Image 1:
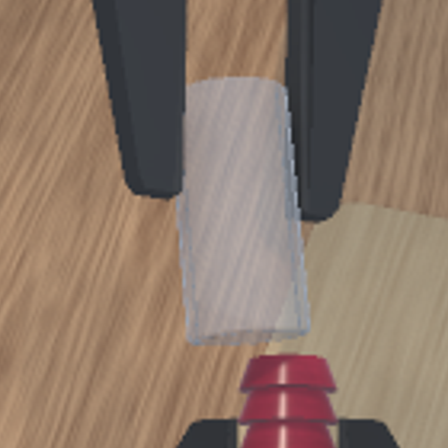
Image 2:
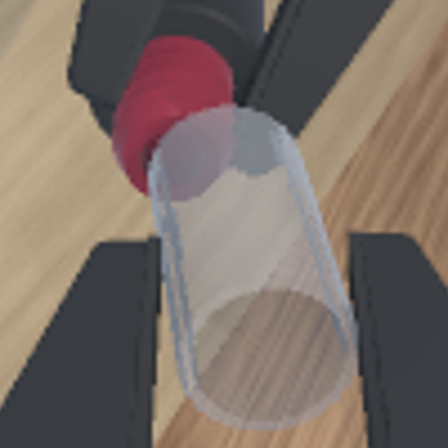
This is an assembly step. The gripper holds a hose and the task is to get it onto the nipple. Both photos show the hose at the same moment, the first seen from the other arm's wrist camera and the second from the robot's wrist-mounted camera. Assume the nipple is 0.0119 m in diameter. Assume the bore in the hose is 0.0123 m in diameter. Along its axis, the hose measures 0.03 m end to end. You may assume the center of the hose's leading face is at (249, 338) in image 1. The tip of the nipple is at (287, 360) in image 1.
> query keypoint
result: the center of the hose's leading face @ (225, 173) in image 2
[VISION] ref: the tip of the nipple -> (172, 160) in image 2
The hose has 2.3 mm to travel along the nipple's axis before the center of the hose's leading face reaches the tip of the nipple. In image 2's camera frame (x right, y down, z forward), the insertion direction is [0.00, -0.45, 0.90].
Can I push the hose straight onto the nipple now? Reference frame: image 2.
Not yet. Swing the hose's tail end 7 degrees left, pivoting on its leading end. Move the hose 5.1 mm left. Then slide it straight on.
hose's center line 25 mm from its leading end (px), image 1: (230, 133)
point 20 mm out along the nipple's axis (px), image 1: (287, 198)
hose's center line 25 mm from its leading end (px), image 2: (261, 322)
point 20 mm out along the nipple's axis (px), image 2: (165, 274)
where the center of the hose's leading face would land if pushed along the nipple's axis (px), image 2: (225, 162)
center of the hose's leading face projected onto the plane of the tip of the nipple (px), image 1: (249, 357)
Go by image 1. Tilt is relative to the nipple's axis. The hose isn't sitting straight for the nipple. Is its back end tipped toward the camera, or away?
Toward
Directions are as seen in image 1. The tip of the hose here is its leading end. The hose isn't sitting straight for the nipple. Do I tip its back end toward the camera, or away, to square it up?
Away
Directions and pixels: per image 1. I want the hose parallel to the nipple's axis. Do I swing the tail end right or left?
right
